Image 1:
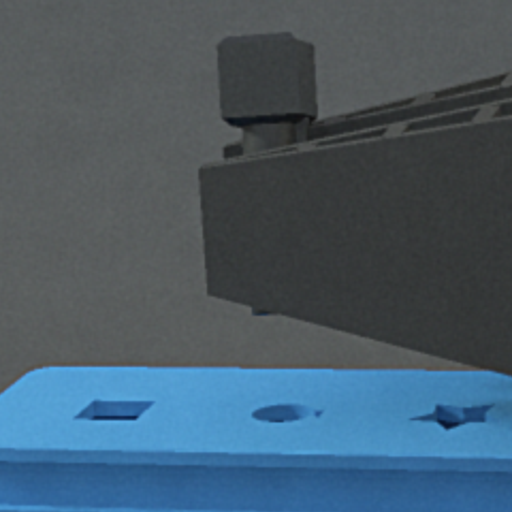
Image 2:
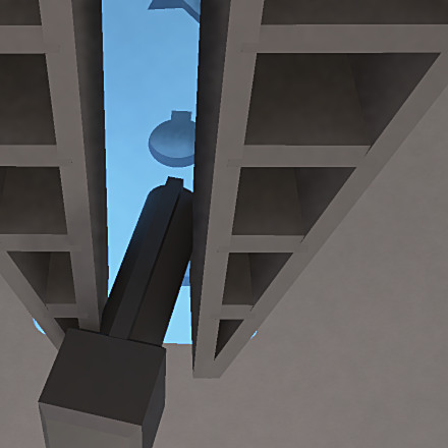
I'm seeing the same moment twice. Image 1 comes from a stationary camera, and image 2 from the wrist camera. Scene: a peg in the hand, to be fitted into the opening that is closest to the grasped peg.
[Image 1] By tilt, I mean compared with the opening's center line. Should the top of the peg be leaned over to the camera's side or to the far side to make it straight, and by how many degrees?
To the camera's side, 15 degrees.

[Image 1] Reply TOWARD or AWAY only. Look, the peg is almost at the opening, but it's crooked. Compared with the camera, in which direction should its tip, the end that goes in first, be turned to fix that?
AWAY

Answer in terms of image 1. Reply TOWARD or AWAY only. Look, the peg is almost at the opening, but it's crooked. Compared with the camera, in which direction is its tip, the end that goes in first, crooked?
TOWARD
